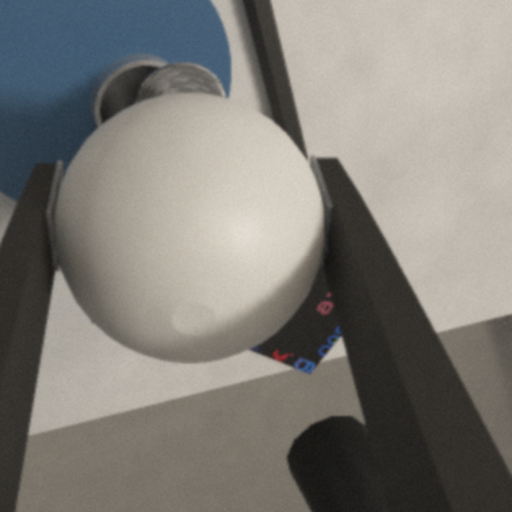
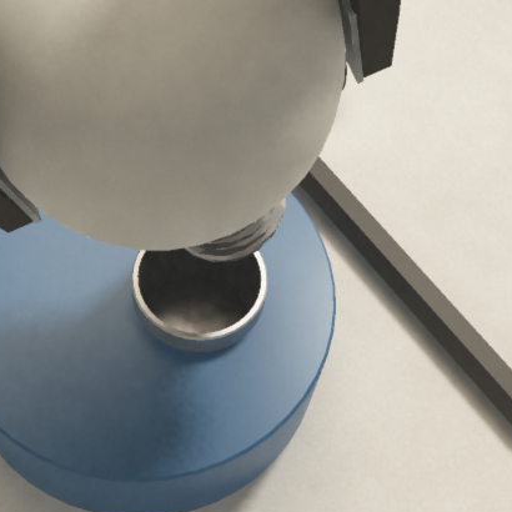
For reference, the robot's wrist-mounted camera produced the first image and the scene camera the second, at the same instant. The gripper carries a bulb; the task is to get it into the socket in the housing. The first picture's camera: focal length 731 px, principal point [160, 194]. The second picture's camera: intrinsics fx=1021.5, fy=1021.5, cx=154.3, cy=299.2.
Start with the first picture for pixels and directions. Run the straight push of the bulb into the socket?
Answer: No. Swing the bulb's tail end 16° right and 5° up in the image, pivoting on its leading end. Move the bulb 0.007 m left and 0.007 m down in the image. Then slide it straight in.

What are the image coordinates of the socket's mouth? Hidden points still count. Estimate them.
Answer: [143, 108]

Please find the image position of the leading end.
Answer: [181, 102]

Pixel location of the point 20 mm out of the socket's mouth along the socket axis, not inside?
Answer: [161, 134]

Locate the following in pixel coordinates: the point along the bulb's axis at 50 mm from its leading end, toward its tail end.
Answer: [187, 202]

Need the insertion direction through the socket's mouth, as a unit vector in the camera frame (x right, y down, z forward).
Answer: [-0.28, -0.46, 0.84]

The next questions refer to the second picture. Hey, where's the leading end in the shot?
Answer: [225, 205]

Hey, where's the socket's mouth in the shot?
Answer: [199, 277]

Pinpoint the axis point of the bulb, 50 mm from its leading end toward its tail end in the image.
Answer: [169, 92]

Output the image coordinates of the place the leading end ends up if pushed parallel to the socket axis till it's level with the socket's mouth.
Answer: [221, 242]

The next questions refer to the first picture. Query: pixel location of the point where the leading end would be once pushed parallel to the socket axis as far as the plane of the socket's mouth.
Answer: [165, 83]
